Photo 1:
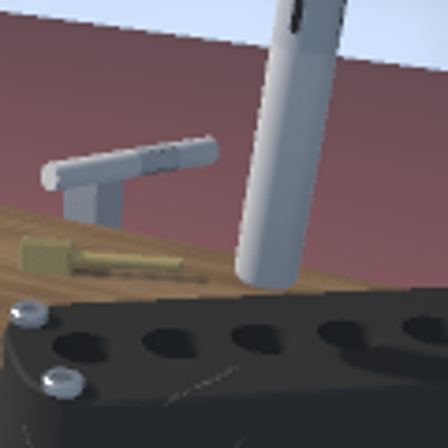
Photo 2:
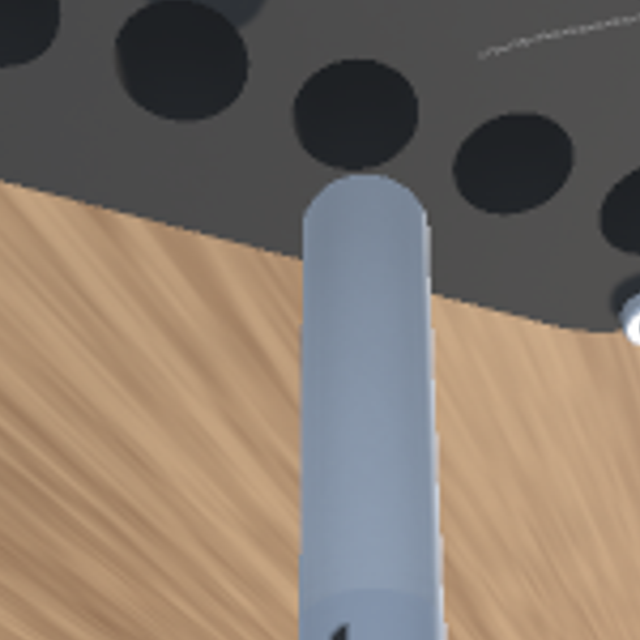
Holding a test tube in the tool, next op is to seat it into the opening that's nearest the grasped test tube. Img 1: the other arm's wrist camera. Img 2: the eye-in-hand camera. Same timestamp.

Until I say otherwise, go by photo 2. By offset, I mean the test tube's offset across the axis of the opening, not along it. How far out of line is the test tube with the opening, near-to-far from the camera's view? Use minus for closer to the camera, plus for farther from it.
+1.3 mm
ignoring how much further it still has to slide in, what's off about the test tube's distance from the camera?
it's too far
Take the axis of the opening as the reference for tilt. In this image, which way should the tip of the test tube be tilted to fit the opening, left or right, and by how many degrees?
Left, 3 degrees
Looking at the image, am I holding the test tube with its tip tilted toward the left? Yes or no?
No
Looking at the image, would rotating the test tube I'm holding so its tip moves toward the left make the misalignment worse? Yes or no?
No
